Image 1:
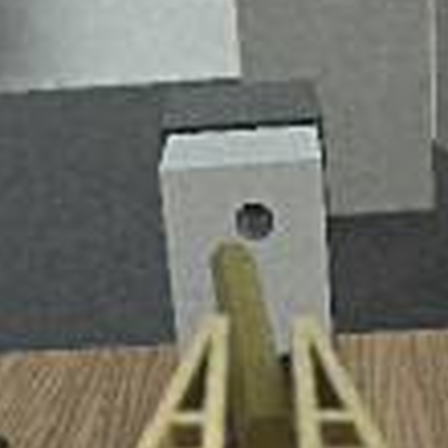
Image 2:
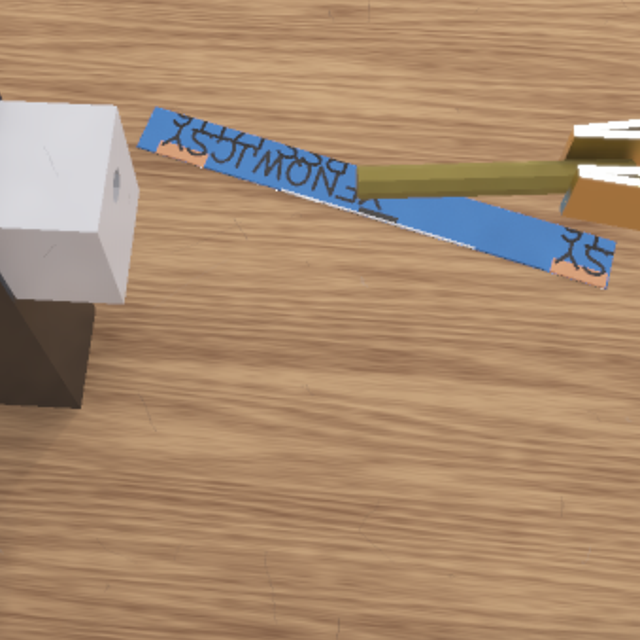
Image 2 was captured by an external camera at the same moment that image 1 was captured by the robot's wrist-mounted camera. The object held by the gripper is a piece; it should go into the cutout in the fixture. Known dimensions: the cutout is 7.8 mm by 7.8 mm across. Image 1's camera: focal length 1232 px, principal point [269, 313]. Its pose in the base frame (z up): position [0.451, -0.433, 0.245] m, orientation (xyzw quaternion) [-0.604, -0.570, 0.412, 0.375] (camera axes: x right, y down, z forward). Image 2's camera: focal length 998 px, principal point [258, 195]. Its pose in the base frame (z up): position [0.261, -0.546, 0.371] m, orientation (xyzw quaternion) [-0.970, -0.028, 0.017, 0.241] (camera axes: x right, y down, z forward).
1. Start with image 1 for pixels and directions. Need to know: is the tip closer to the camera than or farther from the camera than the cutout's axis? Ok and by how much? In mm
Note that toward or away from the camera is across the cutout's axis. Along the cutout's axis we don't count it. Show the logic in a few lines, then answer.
Image 1: tip at [232, 263], cutout at [254, 222]
Image 2: tip at [357, 182], cutout at [116, 186]
Let g be the gap along the axis, d the offset away from image 1's camera, and s the offset to the right in image 1
s ≈ -3.6 mm
In image 1 it looks 6.4 mm out along the axis: 0.31 g + 0.95 d + 0.02 s = 6.4
In image 2 it looks 51.7 mm out along the axis: 0.98 g + 0.16 d + 0.1 s = 51.7
Solving: g = 54.9 mm, d = -11.1 mm
Final answer: 11.1 mm closer
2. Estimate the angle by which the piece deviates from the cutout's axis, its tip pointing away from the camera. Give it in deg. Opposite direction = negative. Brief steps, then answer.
Tip at [232, 263]
50 mm back along its center line: [259, 406]
If it were straight, that would be at [224, 411]
The difference has a component of 4.7 px closer to the camera
At about 7.68 px/mm, that's 4.7 / 7.68 = 0.6 mm
Its tail end leans asin(0.6 / 50) = 1° that way, so its tip points farther from the camera
Final answer: 1
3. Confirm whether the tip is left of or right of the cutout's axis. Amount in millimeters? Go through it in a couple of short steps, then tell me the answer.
Tip at [232, 263], cutout at [254, 222]
Gap along the axis ≈ 54.8 mm
Pushed straight in, it lands at [236, 167]
Its miss has a component of 18.4 px left
Scale that way ≈ 5.08 px/mm
Offset = 18.4 / 5.08 = 3.6 mm
Final answer: 3.6 mm left
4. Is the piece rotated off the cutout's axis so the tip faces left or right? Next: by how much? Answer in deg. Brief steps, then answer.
Tip at [232, 263]
50 mm back along its center line: [259, 406]
If it were straight, that would be at [224, 411]
The difference has a component of 34.5 px right
At about 8.58 px/mm, that's 34.5 / 8.58 = 4.0 mm
Its tail end leans asin(4.0 / 50) = 5° that way, so its tip points left
Final answer: 5° left
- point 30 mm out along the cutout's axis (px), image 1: [253, 275]
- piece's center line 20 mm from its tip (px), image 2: [449, 180]
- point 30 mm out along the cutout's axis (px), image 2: [245, 192]
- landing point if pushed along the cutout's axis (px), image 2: [107, 171]
